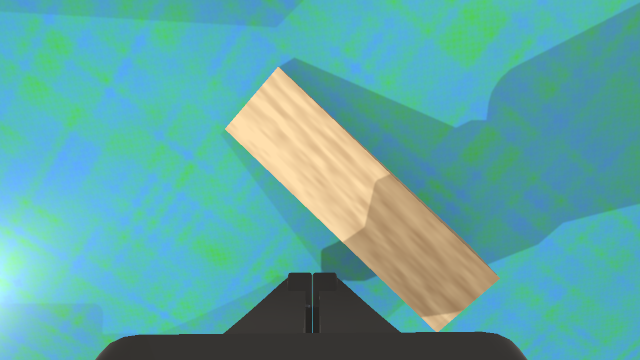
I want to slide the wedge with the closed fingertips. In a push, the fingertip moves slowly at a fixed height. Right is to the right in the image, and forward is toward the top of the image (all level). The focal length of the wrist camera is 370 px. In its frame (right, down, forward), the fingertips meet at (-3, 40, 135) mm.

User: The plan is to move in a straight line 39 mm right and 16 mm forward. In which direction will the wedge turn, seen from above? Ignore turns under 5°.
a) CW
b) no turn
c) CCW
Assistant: c

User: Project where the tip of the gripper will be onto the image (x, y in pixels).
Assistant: (421, 246)

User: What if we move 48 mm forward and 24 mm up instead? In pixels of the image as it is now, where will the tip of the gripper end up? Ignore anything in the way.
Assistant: (311, 177)
